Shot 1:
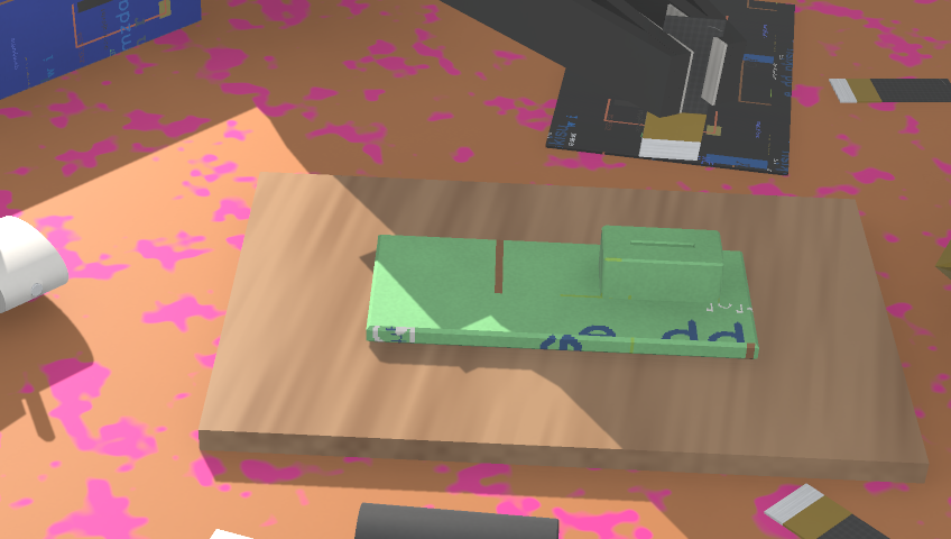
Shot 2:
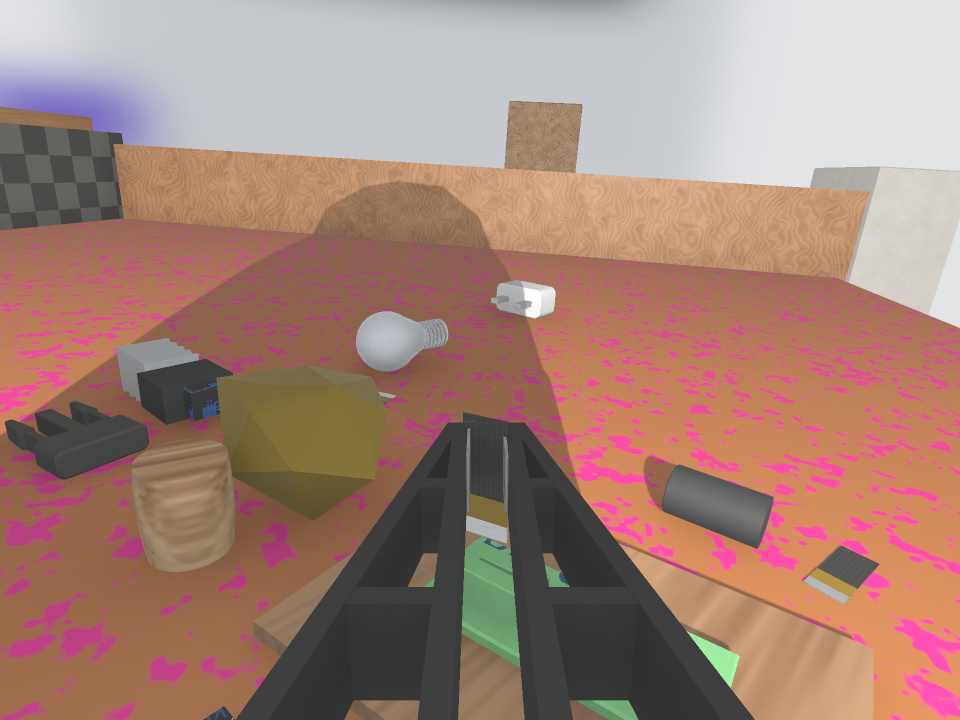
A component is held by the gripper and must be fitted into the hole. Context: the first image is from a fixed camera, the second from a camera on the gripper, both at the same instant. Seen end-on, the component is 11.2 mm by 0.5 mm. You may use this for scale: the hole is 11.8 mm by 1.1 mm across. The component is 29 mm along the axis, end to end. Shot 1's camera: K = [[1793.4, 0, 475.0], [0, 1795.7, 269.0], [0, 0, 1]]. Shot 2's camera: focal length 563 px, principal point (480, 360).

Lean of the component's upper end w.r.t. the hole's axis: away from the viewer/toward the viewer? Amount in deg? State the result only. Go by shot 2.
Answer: 2° away

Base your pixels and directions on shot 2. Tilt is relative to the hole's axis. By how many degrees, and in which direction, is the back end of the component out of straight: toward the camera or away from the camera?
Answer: 2°, away from the camera

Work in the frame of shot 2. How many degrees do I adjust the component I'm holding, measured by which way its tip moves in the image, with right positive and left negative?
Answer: -4°

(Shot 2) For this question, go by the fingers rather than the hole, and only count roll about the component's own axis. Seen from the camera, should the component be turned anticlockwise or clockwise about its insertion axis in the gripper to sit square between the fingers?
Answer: Anticlockwise

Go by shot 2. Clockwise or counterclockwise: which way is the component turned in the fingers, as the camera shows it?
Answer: clockwise

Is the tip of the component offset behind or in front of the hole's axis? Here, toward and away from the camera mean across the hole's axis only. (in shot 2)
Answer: in front

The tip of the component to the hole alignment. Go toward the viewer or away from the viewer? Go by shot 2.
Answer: away
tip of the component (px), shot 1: (668, 157)
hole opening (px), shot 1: (662, 243)
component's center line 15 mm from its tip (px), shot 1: (681, 88)
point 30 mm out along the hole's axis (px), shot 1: (678, 105)
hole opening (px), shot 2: (500, 567)
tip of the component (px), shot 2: (485, 535)
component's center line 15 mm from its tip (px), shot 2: (485, 477)
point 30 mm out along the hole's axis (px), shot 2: (509, 461)
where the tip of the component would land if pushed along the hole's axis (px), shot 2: (481, 585)
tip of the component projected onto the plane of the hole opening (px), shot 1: (660, 220)
